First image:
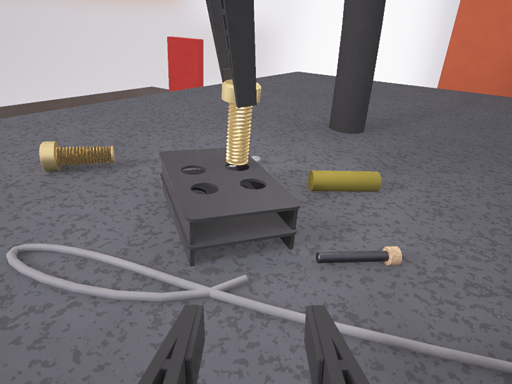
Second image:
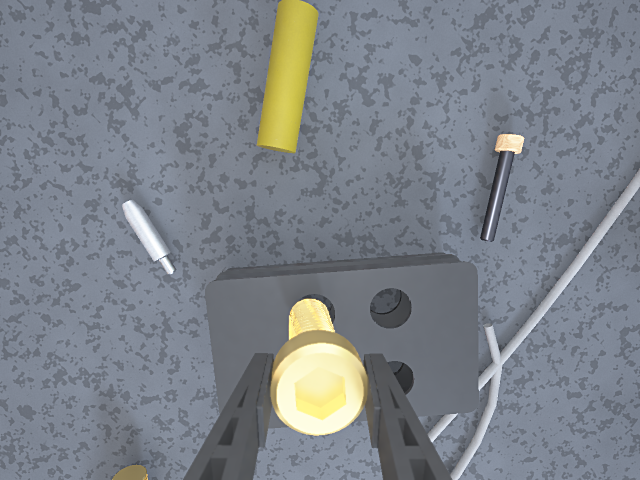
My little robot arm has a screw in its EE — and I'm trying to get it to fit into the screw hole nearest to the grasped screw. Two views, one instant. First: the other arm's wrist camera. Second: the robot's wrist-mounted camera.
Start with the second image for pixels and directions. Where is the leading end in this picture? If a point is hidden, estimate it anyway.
(309, 316)
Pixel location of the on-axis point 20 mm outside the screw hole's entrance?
(314, 329)
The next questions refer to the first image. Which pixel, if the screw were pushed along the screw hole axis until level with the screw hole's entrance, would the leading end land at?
(236, 165)
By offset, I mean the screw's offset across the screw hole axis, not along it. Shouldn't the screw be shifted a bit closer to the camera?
Yes
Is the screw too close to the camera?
No.
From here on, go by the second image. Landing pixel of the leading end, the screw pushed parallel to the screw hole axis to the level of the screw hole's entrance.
(309, 314)
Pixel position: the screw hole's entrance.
(314, 314)
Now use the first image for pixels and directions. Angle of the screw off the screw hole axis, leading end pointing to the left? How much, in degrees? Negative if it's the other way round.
1
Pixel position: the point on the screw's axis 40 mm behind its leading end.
(239, 116)
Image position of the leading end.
(237, 161)
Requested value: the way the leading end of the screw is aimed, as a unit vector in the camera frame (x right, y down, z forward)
[-0.08, 0.88, 0.47]
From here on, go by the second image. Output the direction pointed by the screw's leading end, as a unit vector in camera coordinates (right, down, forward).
[-0.08, -0.14, 0.99]
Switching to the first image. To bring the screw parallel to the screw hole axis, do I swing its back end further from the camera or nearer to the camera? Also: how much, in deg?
further, 3°
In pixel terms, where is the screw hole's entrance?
(237, 166)
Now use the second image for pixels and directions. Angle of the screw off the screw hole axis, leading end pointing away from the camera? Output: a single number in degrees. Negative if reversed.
0
